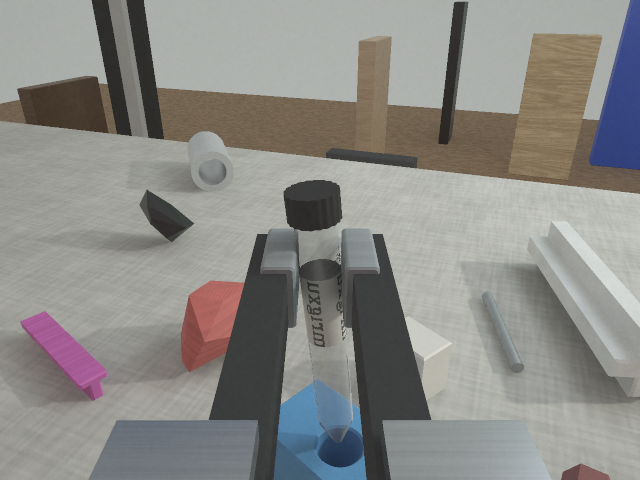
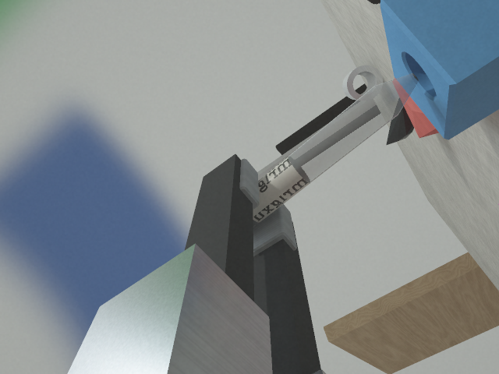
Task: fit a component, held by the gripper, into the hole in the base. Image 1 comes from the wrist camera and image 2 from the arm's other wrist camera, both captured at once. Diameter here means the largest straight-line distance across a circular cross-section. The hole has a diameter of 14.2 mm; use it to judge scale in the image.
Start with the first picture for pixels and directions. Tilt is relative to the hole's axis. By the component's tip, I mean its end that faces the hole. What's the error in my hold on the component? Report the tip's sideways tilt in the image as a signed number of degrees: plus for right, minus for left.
5°
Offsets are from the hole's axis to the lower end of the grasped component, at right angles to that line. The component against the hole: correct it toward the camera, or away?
toward the camera
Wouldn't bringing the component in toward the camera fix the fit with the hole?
Yes
